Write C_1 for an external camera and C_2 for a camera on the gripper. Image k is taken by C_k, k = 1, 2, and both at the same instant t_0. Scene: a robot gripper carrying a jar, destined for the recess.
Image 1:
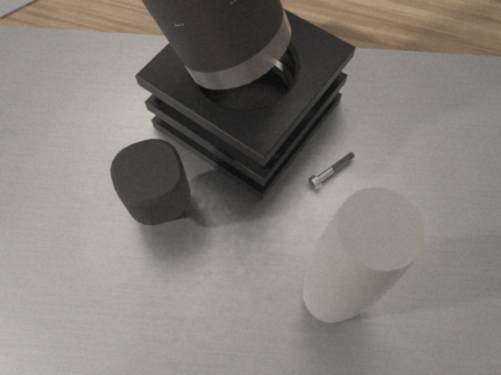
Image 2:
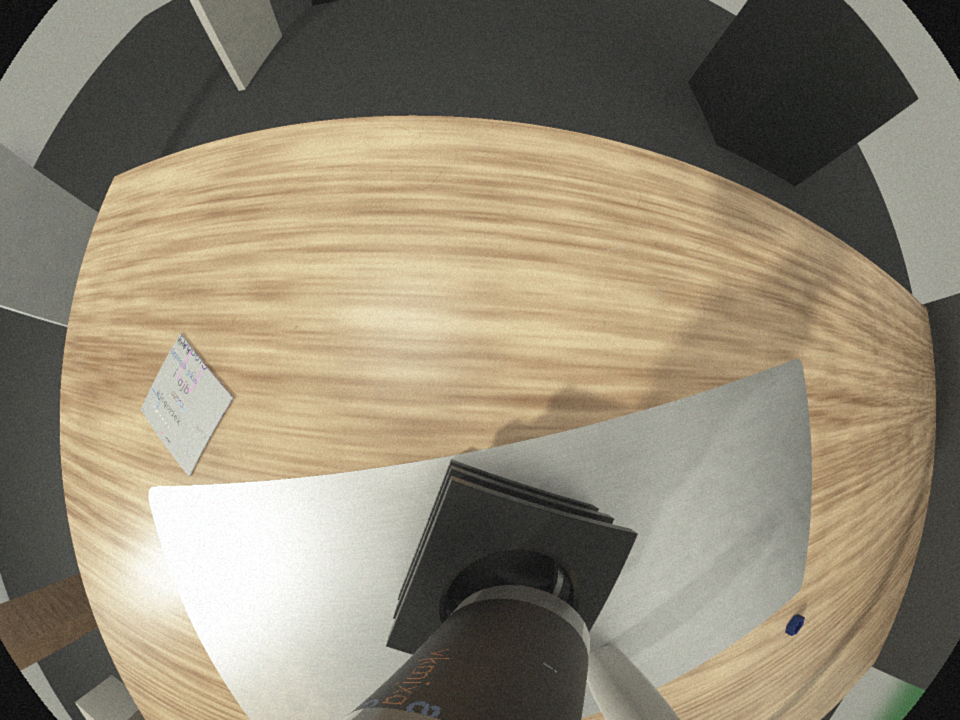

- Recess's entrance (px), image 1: (244, 64)
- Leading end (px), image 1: (240, 51)
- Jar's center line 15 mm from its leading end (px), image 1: (226, 25)
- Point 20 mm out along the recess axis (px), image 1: (243, 35)
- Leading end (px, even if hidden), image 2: (518, 641)
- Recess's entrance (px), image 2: (511, 608)
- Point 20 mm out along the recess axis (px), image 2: (521, 637)
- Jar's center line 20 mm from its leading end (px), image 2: (503, 673)
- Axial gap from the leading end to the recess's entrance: 1.52 cm
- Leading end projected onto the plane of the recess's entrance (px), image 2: (511, 618)
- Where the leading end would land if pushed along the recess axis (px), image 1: (241, 72)
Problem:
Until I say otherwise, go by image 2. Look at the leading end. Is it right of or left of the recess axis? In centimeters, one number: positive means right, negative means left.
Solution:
-0.15
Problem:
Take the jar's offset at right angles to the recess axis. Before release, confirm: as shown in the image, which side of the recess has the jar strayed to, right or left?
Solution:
Left
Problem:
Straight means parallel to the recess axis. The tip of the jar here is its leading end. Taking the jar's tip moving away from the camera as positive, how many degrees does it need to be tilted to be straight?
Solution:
-10°
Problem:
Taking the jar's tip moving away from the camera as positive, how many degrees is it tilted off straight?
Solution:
10°
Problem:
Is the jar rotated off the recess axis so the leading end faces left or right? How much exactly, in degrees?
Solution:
22° right
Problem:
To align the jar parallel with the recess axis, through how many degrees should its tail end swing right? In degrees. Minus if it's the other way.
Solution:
22
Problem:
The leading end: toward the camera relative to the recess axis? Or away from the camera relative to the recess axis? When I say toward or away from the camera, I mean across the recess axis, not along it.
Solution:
Away
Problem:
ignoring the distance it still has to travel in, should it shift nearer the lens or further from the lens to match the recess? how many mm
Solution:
nearer the lens, 5.1 mm
